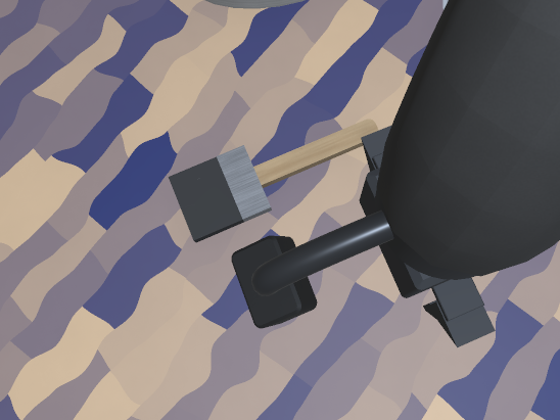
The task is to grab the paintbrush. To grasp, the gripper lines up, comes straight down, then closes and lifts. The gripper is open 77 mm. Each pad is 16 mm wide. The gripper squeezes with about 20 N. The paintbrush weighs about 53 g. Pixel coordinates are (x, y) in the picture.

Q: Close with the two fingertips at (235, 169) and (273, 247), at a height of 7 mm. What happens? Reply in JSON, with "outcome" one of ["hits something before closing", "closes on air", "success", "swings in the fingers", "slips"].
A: {"outcome": "hits something before closing"}
